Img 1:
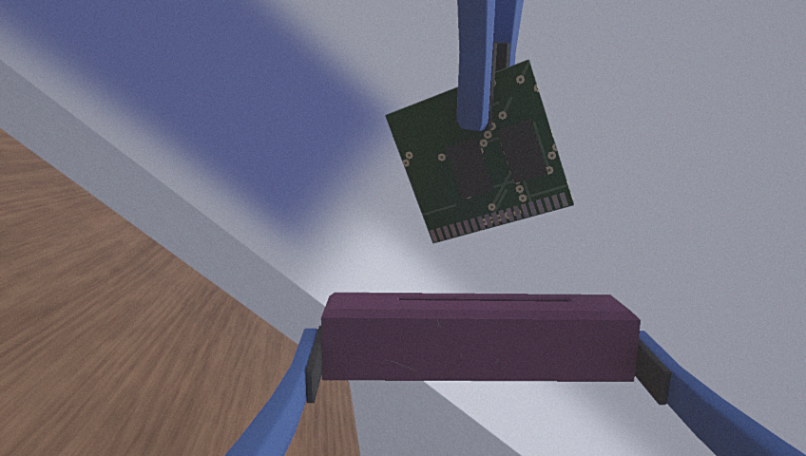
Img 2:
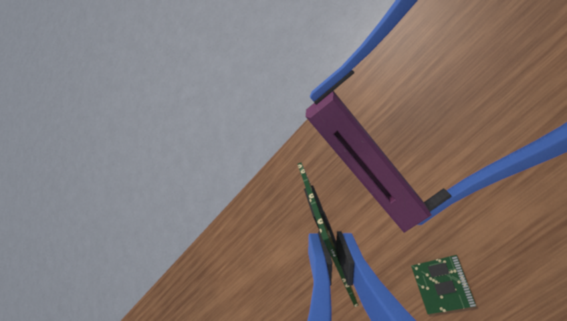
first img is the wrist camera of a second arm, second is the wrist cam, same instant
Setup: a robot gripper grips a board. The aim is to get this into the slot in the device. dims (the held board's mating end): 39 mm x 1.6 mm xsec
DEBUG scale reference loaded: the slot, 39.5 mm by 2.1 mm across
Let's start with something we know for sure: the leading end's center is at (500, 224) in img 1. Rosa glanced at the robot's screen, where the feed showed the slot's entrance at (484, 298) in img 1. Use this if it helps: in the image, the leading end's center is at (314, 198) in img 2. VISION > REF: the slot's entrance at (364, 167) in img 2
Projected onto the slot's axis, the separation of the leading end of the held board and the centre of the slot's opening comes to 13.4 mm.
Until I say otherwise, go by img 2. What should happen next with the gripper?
Swing the board's rear end 10 degrees left and 19 degrees closer to the camera, pivoting on its leading end. Turn it 20 degrees counterclockwise, as seen from its rear end. Shift the board 22.0 mm right and 4.0 mm closer to the camera. Then push it straight in.
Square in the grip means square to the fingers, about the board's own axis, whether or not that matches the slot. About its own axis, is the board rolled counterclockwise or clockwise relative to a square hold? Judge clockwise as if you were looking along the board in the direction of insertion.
Counterclockwise
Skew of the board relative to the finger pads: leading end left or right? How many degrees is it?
Left, 8 degrees
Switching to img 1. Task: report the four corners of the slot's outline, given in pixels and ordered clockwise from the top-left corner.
(399, 296), (567, 298), (570, 301), (399, 299)
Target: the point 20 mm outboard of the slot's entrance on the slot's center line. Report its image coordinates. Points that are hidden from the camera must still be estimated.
(488, 213)
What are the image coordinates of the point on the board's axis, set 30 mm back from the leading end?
(463, 117)
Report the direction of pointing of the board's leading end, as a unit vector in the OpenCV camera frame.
[0.35, 0.92, 0.19]
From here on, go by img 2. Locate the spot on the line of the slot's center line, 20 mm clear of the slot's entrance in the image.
(371, 187)
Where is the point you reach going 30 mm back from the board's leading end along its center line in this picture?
(336, 257)
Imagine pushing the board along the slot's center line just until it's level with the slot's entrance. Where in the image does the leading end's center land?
(314, 184)
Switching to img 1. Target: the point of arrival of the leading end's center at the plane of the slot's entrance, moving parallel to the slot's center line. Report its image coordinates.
(497, 273)
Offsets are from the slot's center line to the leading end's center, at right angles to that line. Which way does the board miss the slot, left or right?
right
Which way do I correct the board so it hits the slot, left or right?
left
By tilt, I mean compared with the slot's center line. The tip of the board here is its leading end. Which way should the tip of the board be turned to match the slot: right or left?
Left
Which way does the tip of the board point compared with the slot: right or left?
Right
